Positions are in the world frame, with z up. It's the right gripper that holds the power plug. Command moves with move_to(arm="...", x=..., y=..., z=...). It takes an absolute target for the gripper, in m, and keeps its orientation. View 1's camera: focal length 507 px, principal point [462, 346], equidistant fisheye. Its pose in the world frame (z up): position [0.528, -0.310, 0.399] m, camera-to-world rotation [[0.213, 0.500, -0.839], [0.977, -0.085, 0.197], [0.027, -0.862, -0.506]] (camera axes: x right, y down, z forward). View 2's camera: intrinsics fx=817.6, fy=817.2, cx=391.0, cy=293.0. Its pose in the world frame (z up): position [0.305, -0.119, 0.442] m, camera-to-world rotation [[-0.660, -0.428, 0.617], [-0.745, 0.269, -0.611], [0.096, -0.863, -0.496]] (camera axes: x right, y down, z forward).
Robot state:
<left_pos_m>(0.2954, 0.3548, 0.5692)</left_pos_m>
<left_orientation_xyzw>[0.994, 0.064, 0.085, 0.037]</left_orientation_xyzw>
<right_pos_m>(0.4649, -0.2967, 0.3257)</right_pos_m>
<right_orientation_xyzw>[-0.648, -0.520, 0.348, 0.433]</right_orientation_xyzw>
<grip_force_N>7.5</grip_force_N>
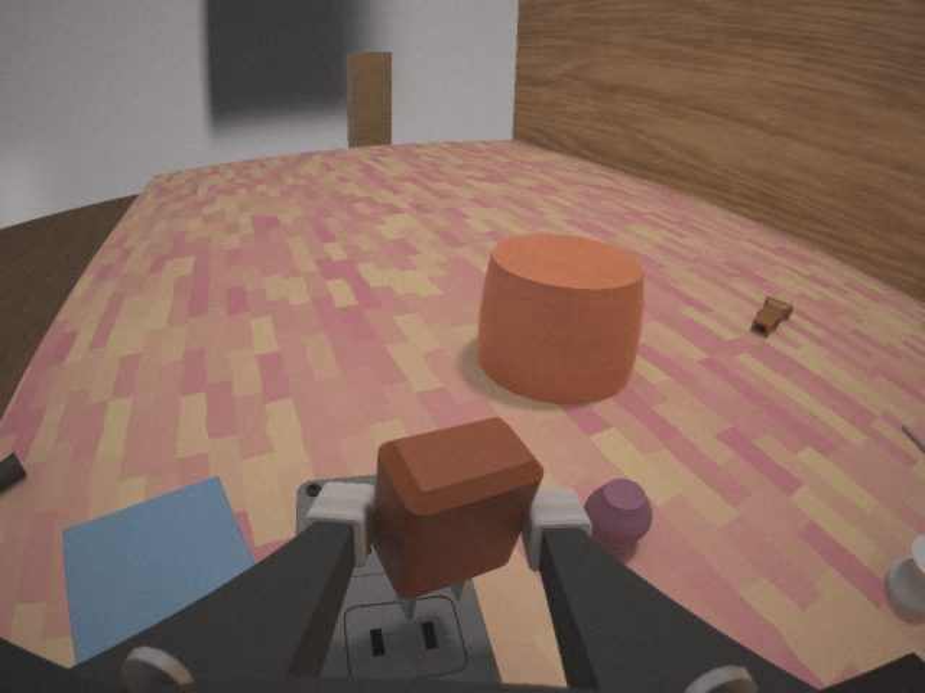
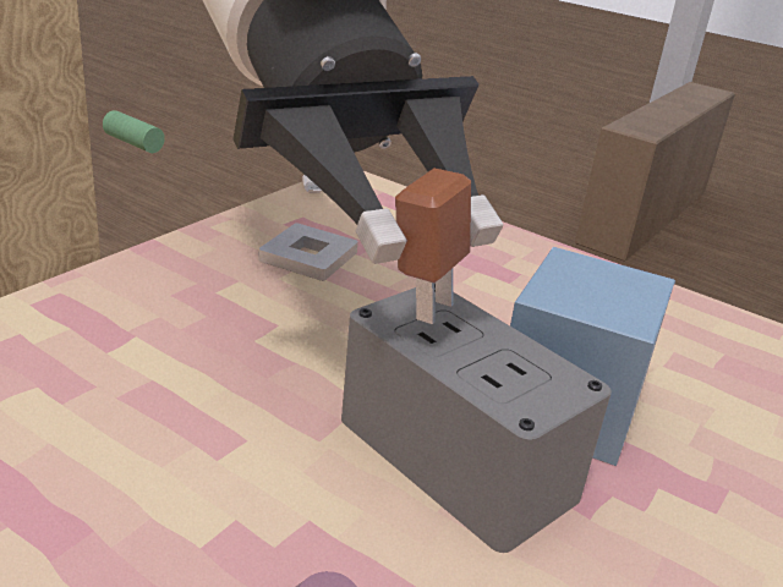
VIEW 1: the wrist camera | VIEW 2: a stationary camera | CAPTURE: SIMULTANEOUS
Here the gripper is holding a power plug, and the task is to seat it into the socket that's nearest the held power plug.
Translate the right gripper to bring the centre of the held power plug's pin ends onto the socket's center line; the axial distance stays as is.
move_to(arm="right", x=0.4679, y=-0.3039, z=0.3257)
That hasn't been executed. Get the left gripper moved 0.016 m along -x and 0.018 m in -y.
move_to(arm="left", x=0.2794, y=0.3368, z=0.5692)
